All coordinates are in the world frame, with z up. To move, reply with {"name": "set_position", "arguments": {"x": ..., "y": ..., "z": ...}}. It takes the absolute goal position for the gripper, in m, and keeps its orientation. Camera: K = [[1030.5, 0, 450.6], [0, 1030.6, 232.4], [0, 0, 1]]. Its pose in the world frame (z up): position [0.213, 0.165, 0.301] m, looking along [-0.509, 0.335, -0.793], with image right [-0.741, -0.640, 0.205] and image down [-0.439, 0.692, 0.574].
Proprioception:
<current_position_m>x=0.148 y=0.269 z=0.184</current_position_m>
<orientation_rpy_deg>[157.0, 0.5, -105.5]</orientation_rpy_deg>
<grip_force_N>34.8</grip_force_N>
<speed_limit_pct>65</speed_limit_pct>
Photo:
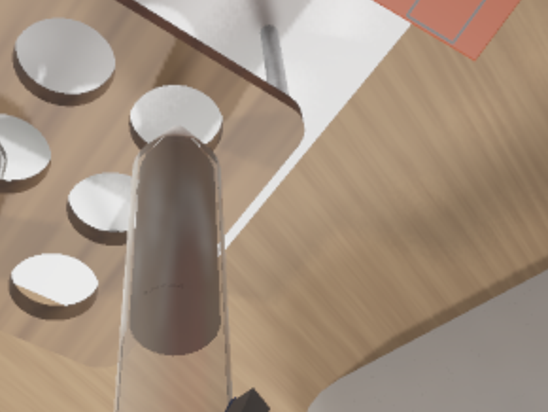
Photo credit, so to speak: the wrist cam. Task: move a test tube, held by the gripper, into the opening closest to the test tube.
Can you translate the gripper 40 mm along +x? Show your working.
Now at x=0.148 y=0.269 z=0.184
Move by x=0.040 y=0.000 z=0.000
x: 0.148 + 0.040 = 0.188
y: 0.269 + 0.000 = 0.269
z: 0.184 + 0.000 = 0.184
Answer: {"name": "set_position", "arguments": {"x": 0.188, "y": 0.269, "z": 0.184}}
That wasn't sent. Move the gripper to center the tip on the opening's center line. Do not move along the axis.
{"name": "set_position", "arguments": {"x": 0.148, "y": 0.269, "z": 0.184}}
